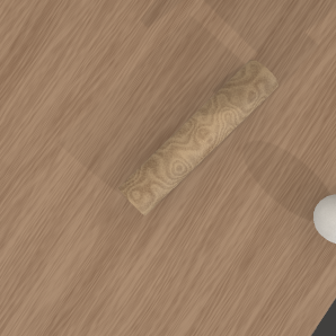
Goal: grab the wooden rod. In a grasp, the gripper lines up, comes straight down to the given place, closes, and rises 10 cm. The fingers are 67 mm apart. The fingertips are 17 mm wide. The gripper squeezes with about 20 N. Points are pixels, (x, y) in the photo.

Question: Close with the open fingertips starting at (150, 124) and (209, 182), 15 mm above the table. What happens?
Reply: It's held firmly, and lifts cleanly.
